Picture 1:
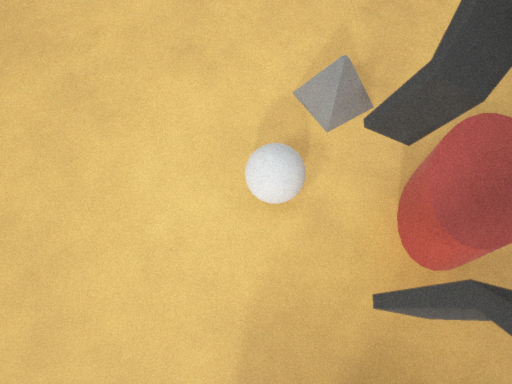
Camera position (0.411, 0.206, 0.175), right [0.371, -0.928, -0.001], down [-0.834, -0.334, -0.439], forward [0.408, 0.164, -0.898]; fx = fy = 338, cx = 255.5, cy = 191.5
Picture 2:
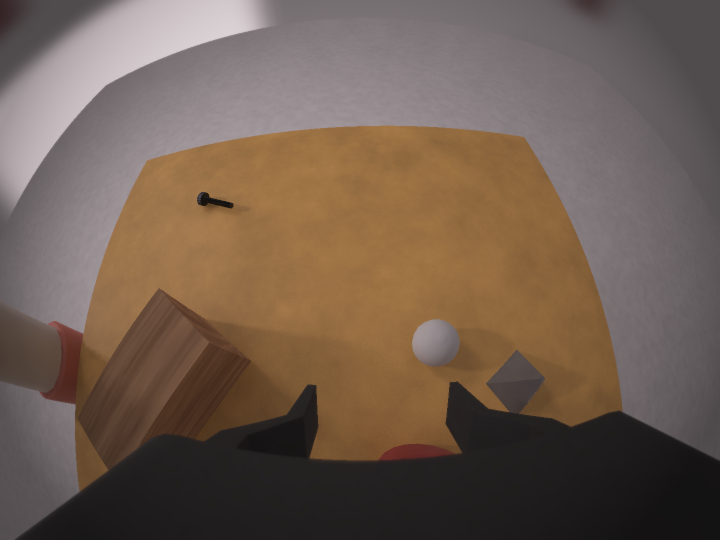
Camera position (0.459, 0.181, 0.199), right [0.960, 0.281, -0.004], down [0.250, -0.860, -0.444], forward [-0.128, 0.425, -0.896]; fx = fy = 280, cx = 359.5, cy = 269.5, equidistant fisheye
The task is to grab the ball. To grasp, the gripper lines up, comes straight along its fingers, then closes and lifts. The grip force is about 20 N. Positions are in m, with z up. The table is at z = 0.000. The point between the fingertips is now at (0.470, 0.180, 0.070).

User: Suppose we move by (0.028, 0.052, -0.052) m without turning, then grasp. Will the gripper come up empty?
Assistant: No

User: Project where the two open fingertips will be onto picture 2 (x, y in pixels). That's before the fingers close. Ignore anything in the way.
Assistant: (393, 340) and (477, 337)

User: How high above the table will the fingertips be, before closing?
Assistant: 0.018 m
